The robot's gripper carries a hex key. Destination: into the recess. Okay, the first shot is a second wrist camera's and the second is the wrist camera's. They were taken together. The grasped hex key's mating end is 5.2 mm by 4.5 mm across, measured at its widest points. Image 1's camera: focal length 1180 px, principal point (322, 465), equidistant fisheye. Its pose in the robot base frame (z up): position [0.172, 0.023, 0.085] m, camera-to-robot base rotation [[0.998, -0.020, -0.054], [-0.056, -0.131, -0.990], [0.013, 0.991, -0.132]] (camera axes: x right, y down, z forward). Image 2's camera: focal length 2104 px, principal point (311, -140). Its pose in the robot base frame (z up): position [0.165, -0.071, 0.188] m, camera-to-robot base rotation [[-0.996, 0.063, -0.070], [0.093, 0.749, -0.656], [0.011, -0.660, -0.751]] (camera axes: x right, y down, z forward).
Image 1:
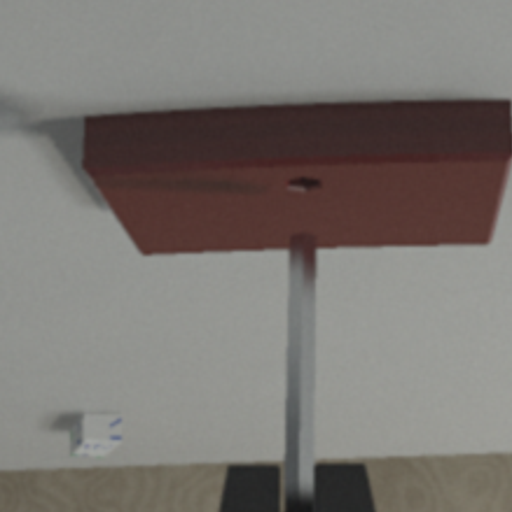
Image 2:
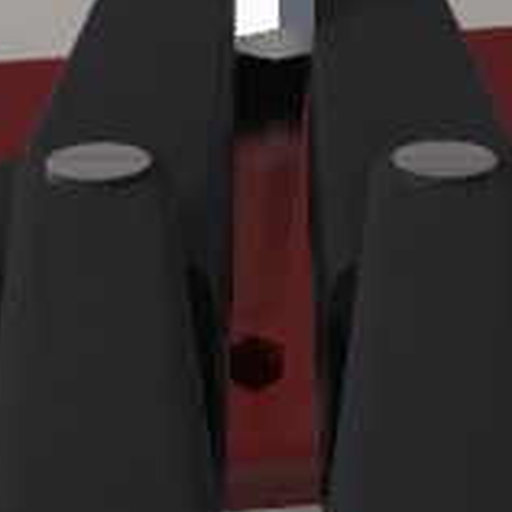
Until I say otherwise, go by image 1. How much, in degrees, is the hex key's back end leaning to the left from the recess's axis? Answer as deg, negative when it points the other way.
1

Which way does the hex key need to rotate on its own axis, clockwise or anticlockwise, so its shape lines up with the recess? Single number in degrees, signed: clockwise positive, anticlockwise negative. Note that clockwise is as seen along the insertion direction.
-4

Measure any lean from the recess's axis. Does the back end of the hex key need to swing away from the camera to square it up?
Yes

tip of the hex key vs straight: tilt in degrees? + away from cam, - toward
+16°

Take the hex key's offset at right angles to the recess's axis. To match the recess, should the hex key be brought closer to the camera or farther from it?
Closer

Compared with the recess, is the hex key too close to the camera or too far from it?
Too far

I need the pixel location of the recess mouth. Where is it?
(303, 184)

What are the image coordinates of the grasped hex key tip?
(303, 239)

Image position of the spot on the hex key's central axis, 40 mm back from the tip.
(299, 456)

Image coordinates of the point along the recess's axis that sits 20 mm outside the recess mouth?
(304, 296)

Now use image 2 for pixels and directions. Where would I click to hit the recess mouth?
(255, 360)

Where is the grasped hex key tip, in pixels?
(256, 296)

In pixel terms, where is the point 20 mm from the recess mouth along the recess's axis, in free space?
(253, 246)

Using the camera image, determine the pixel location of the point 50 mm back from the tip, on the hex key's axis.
(268, 112)

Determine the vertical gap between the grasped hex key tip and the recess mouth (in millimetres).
9.4 mm

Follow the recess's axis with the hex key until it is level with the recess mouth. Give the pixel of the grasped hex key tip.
(257, 347)

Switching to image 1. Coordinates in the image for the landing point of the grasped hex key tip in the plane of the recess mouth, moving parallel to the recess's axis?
(302, 187)
